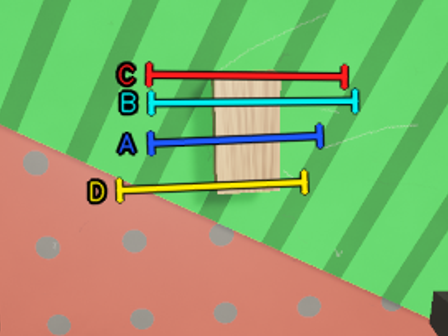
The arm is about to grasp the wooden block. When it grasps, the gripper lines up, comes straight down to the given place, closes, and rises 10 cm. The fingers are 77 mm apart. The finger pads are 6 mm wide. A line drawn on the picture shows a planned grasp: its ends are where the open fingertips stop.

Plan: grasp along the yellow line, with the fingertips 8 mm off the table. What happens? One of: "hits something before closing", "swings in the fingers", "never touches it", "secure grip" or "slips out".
slips out
